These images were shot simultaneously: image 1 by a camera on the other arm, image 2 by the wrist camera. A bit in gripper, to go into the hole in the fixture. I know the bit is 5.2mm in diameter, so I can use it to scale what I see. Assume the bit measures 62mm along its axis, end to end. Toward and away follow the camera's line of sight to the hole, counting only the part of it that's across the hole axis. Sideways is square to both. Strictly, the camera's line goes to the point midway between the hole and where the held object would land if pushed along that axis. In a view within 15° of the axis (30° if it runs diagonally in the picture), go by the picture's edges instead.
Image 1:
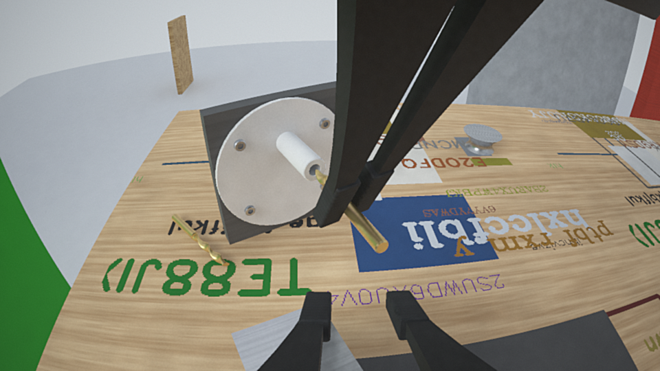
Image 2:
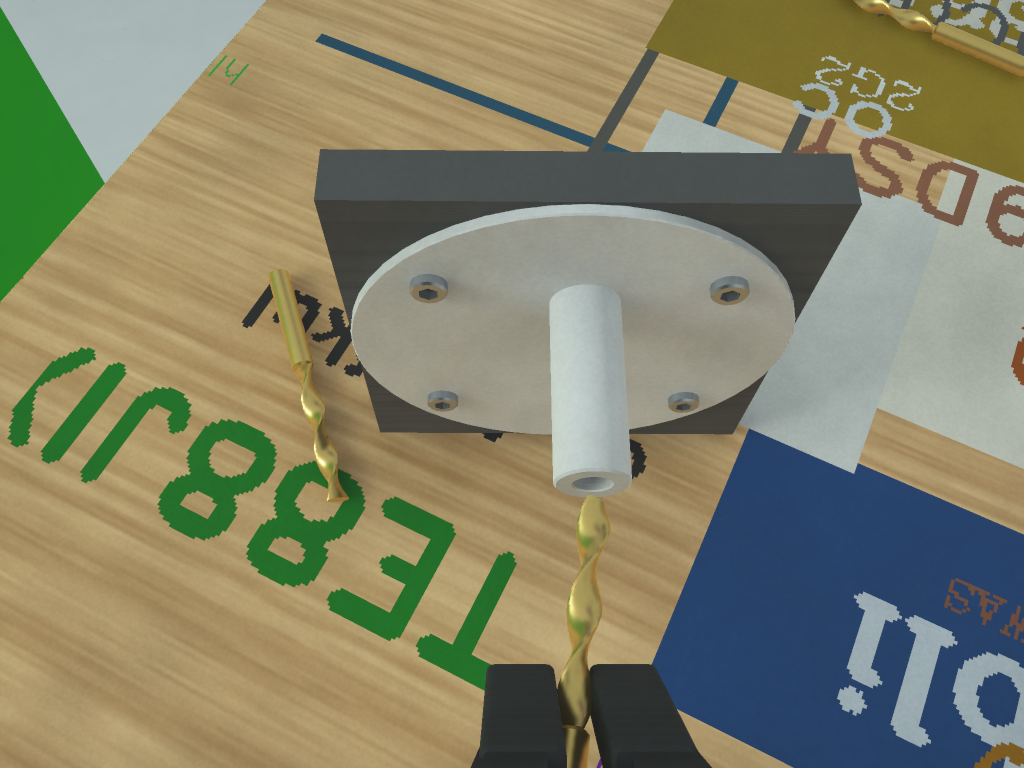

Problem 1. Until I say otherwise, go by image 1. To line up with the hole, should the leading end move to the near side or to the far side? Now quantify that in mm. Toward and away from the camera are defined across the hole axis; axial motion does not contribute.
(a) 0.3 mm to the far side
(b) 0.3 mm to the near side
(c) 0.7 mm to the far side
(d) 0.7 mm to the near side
d
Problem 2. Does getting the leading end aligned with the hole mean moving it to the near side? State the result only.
yes
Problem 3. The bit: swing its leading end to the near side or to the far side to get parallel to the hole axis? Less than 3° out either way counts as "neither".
near side
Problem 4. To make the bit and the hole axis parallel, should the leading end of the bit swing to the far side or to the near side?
near side
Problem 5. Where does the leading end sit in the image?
(318, 173)
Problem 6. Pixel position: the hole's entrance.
(315, 170)
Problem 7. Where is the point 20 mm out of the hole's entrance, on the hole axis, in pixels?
(336, 191)
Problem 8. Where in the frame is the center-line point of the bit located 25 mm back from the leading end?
(339, 197)
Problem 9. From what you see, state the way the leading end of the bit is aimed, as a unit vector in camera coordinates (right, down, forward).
[-0.38, -0.42, 0.82]
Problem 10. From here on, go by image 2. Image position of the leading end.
(596, 502)
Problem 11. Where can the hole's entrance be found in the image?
(592, 484)
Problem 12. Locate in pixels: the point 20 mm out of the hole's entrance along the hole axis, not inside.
(597, 613)
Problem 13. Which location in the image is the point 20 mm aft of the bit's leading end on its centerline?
(582, 626)
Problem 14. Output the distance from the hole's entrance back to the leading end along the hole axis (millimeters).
2.8
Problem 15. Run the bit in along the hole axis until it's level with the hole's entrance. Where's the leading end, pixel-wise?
(595, 485)
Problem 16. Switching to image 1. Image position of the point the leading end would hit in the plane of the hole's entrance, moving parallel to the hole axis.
(315, 170)
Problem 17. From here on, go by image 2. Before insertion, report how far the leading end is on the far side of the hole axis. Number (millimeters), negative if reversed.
+0.5
